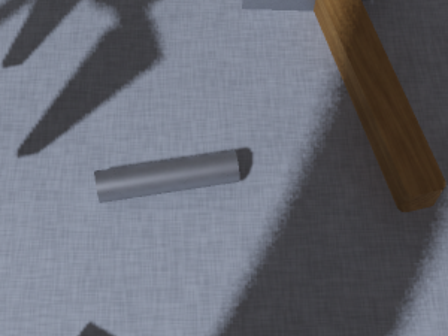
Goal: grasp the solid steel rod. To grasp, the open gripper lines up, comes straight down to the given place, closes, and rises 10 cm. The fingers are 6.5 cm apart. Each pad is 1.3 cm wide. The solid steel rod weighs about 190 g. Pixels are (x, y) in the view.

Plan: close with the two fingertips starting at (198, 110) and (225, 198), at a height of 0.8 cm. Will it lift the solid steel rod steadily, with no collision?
Yes
